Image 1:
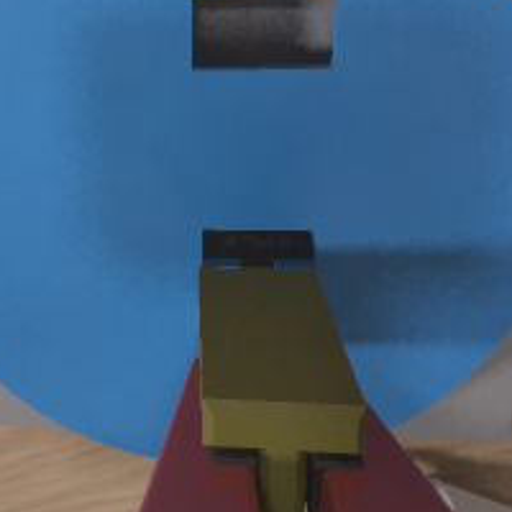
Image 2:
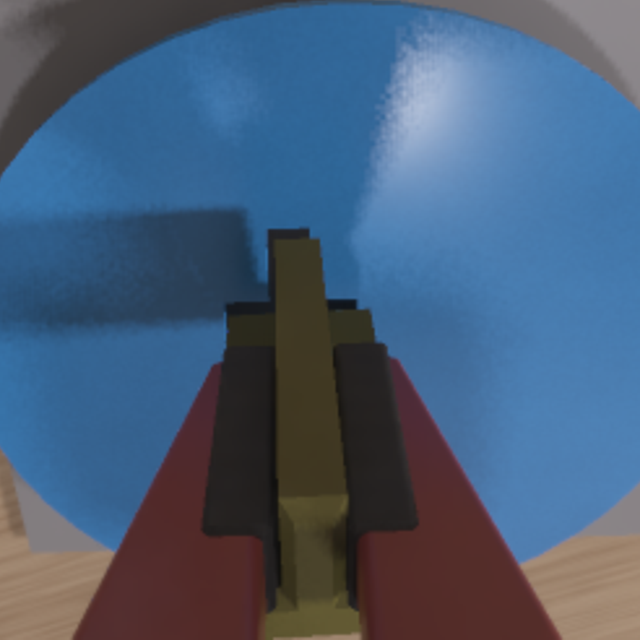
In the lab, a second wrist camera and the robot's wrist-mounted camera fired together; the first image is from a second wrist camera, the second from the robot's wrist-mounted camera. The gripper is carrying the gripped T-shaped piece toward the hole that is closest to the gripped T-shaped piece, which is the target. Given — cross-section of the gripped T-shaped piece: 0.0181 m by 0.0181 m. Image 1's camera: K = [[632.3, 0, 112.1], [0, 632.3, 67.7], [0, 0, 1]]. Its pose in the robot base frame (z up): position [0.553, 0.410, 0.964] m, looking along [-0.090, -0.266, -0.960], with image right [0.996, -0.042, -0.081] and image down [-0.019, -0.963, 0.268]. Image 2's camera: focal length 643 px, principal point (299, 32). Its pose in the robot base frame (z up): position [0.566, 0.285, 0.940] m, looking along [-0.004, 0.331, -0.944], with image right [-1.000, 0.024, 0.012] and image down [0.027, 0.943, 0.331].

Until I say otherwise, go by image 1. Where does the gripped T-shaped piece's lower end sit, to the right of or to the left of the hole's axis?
left
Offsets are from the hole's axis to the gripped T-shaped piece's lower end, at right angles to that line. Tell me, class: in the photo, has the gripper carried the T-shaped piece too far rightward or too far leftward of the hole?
It has carried it too far leftward.
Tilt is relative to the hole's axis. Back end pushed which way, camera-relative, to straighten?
Away from the camera.
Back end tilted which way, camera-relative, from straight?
Toward the camera.
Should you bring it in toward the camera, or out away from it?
In toward the camera
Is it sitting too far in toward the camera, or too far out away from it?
Too far out away from it
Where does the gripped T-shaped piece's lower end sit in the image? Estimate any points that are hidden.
(254, 314)
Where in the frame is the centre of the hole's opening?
(258, 279)
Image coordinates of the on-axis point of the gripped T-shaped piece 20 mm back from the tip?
(270, 403)
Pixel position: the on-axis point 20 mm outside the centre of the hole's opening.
(278, 364)
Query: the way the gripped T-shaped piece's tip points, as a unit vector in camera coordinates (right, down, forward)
[0.11, -0.21, 0.97]
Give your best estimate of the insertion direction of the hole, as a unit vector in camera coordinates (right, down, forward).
[0.08, -0.27, 0.96]
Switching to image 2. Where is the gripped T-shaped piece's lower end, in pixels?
(298, 289)
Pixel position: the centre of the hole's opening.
(289, 286)
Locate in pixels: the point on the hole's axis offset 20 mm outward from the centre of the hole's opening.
(289, 418)
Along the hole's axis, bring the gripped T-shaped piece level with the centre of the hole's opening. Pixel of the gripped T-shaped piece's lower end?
(298, 264)
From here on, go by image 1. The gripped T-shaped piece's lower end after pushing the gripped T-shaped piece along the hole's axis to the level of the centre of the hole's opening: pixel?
(250, 297)
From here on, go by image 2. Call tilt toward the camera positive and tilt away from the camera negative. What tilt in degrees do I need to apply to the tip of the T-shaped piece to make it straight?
-4°
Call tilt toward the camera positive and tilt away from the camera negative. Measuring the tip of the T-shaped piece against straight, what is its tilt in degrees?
+4°
